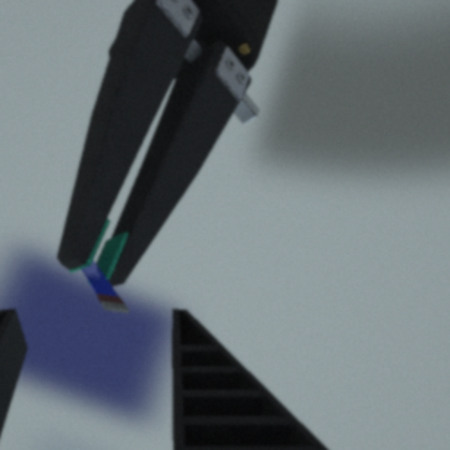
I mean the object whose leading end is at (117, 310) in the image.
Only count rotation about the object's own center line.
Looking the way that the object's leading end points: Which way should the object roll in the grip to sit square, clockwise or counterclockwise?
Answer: Counterclockwise

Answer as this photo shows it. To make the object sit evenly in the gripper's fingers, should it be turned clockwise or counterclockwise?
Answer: Clockwise

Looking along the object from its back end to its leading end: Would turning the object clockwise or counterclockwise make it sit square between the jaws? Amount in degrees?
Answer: Counterclockwise, 22.7°

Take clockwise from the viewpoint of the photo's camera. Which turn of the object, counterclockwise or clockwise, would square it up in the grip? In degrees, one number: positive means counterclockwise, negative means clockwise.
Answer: -22.7
